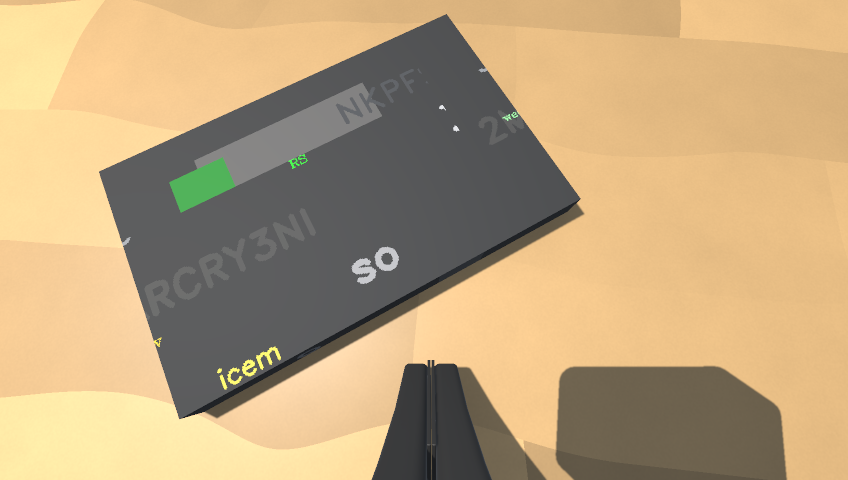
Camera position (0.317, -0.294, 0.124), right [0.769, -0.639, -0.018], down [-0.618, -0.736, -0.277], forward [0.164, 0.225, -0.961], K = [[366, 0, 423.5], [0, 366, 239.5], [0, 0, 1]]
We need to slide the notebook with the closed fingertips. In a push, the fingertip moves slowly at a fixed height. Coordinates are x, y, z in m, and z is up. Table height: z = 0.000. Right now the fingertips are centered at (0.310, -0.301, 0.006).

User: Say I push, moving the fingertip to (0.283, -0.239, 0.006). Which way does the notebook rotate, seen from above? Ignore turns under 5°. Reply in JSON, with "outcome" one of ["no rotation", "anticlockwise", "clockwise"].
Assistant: {"outcome": "clockwise"}

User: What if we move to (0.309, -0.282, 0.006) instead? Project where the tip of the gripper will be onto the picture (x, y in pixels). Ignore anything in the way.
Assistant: (388, 333)

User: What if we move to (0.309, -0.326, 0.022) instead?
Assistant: (491, 473)

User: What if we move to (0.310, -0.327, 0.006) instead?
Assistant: (488, 453)
